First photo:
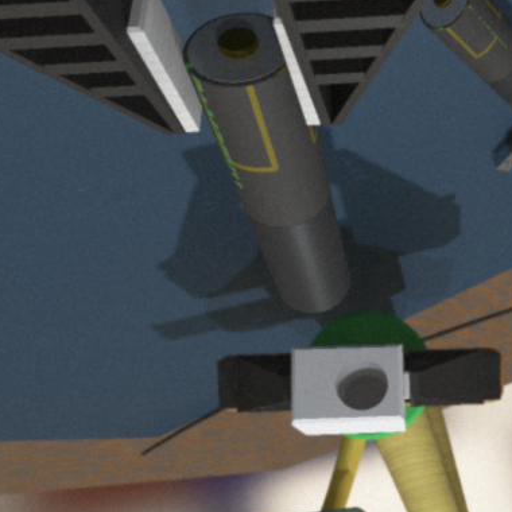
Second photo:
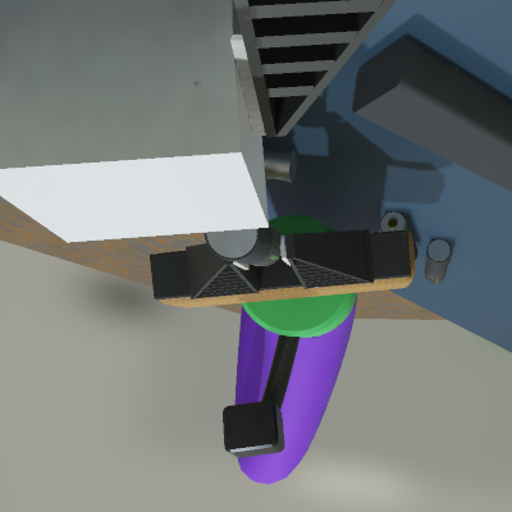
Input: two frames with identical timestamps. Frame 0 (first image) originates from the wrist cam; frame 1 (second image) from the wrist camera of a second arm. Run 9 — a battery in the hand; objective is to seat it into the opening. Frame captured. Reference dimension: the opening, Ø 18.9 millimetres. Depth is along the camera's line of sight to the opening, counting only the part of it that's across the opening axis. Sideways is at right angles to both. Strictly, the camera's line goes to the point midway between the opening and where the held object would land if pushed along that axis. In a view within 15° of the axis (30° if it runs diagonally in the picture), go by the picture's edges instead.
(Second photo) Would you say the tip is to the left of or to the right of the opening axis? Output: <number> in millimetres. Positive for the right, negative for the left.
11.2

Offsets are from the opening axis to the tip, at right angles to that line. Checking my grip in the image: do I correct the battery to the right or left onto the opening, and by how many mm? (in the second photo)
Left, 11.2 mm

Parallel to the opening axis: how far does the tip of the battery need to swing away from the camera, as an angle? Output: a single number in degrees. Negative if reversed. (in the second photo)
12

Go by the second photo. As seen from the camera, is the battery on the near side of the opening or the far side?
far

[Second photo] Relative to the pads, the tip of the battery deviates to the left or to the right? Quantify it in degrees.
3° right
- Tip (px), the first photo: [314, 283]
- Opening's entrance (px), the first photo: [361, 384]
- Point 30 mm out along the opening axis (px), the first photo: [353, 365]
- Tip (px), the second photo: [231, 232]
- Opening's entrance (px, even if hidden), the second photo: [141, 176]
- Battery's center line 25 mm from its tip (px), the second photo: [245, 238]
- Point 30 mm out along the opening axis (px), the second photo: [181, 227]
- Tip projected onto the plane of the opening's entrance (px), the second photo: [166, 116]
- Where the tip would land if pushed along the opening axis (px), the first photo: [345, 351]

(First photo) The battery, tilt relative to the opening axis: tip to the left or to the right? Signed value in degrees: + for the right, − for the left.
2

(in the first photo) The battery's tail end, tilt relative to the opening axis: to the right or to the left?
Left
